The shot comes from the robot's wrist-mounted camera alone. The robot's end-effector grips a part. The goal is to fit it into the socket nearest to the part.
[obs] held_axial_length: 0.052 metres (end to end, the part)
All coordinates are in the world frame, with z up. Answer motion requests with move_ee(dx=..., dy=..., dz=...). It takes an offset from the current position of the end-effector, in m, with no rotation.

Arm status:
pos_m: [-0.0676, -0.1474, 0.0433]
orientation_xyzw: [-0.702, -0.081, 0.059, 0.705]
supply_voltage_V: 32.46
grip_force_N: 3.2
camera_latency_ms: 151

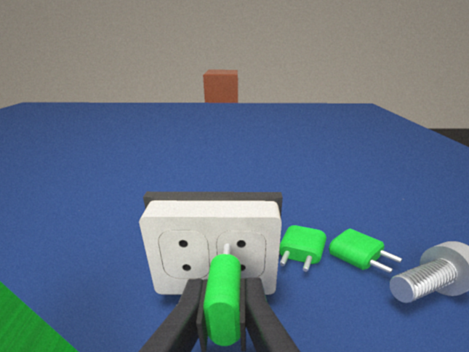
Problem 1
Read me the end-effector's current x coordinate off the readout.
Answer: -0.0676
